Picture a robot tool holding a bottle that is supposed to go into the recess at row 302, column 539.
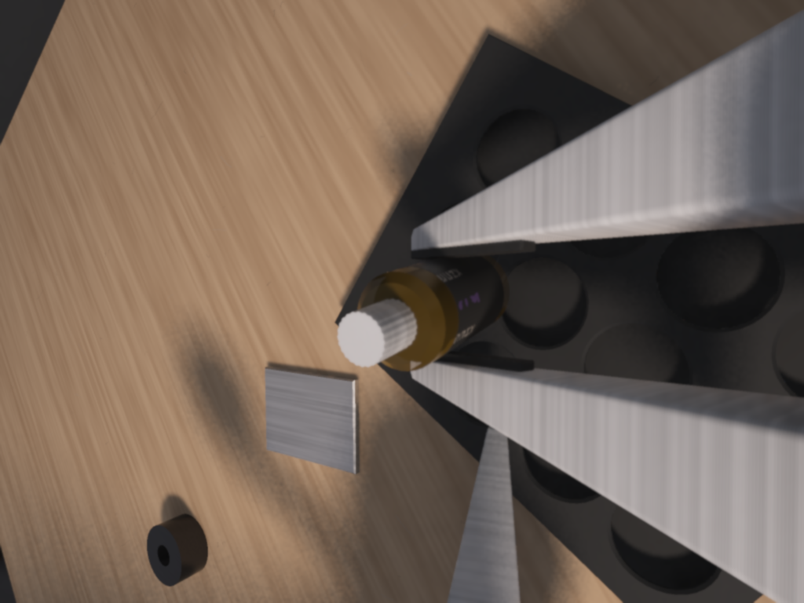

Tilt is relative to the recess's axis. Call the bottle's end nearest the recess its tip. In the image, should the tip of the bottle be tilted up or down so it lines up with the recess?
down
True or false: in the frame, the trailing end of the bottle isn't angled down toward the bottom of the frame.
False
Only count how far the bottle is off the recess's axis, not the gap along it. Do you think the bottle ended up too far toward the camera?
No
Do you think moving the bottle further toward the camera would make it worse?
No
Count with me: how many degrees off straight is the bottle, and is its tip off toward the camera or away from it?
2 degrees, away from the camera.
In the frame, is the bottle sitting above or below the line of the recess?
Above
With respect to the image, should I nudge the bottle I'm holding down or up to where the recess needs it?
down
